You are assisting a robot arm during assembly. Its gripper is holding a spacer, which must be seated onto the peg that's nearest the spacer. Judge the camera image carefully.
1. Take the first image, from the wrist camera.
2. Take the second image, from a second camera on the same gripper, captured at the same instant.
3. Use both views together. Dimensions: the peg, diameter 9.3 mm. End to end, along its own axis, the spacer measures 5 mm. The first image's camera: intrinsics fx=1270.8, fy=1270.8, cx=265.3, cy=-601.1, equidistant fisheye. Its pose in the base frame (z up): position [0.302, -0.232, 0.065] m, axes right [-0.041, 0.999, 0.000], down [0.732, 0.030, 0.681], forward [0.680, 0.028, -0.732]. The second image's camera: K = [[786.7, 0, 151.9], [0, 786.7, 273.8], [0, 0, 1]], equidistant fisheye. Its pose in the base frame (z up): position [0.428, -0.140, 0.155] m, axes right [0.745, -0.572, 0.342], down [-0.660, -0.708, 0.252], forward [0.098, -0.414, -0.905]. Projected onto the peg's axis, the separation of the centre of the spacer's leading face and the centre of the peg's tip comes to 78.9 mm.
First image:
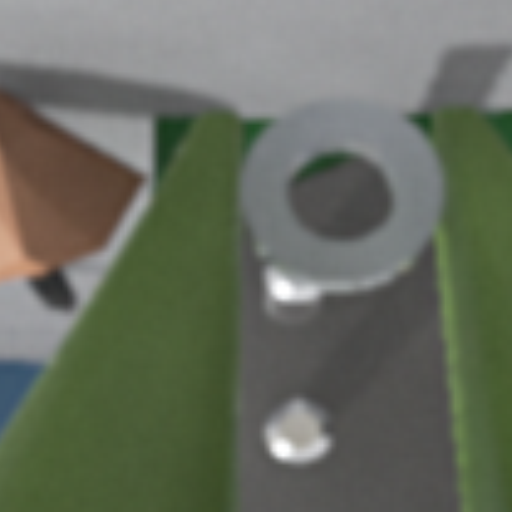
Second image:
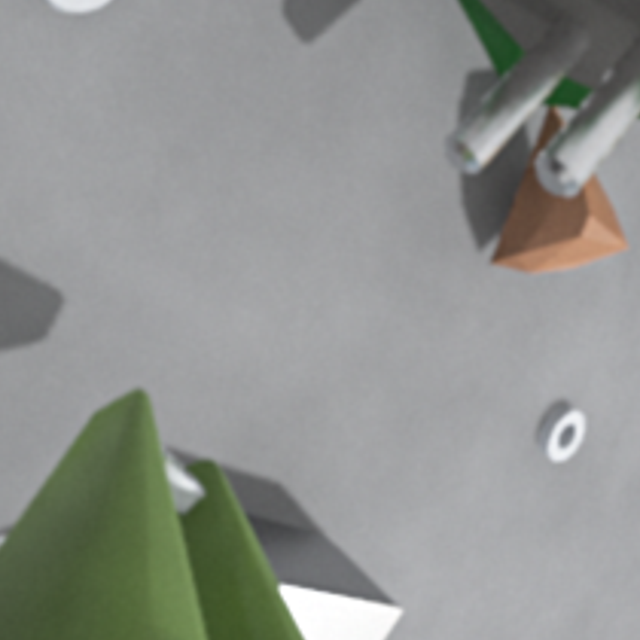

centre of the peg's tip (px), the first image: (298, 270)
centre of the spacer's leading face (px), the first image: (339, 200)
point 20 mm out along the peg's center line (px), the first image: (301, 251)
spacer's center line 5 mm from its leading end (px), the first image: (342, 189)
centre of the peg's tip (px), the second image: (456, 161)
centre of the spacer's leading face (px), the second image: (169, 456)
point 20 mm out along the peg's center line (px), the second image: (392, 229)
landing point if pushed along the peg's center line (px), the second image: (465, 156)
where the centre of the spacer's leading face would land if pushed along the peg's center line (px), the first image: (311, 294)
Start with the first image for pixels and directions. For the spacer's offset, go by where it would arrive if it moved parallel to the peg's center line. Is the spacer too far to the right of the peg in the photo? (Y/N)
Y
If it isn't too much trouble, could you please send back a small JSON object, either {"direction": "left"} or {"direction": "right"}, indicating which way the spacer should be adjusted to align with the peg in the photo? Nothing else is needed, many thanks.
{"direction": "left"}
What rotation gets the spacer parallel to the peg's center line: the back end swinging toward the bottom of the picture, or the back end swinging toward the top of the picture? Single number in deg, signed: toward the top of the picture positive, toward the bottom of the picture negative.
0
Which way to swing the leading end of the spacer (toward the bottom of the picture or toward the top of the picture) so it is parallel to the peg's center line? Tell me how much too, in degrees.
0°
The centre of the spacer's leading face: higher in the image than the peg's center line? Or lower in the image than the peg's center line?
lower
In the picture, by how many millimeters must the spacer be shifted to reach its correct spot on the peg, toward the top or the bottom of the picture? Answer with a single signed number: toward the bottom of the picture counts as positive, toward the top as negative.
-3.9 mm
